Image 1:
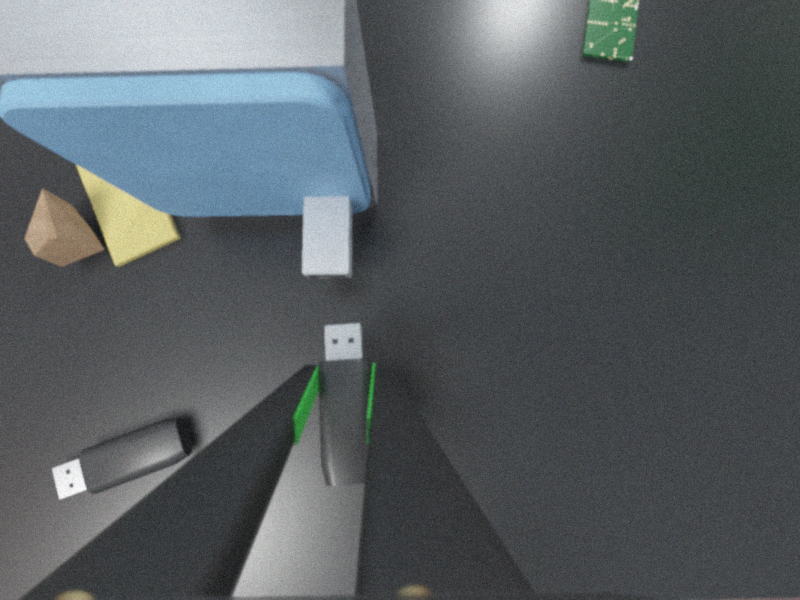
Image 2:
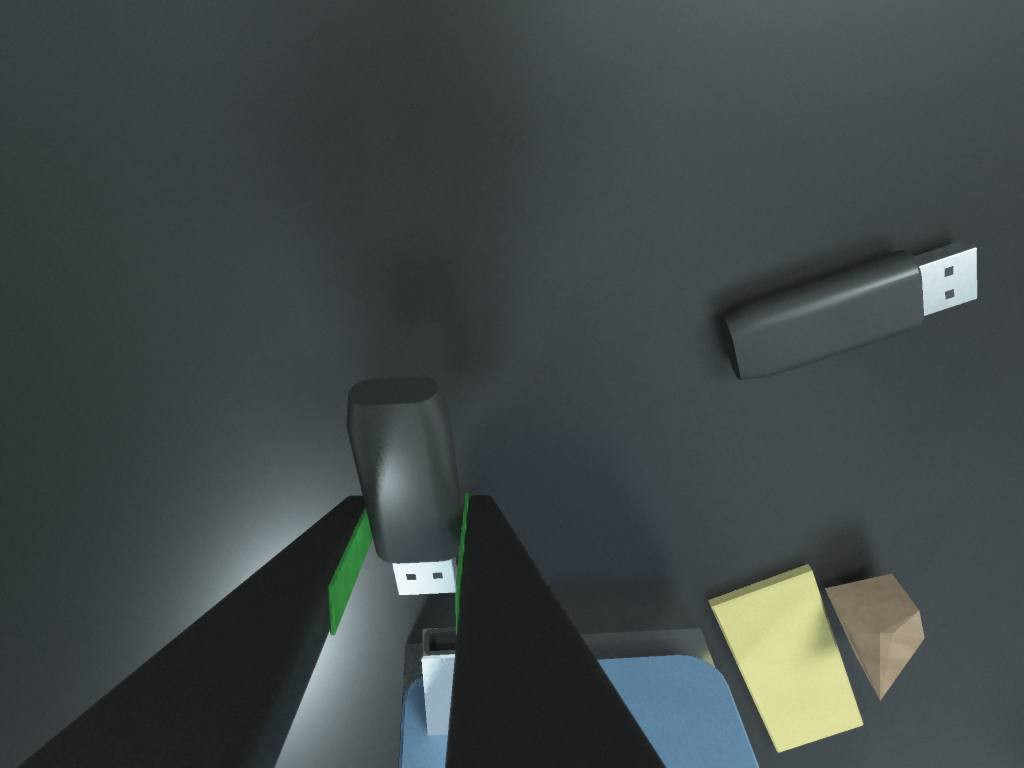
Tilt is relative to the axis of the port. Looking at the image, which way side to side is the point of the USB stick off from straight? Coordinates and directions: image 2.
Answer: Right
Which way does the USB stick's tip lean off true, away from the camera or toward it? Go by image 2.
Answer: Away
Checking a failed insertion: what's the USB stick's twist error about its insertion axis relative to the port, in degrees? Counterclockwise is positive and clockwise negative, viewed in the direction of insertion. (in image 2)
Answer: -3°
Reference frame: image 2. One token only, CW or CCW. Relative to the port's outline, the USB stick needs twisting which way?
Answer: CCW
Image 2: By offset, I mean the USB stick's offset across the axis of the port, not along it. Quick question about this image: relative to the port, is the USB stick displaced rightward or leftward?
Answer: It's displaced leftward.
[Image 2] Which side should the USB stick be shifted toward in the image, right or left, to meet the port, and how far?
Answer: Right, 5 mm
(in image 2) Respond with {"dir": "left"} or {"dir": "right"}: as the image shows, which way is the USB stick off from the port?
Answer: {"dir": "left"}
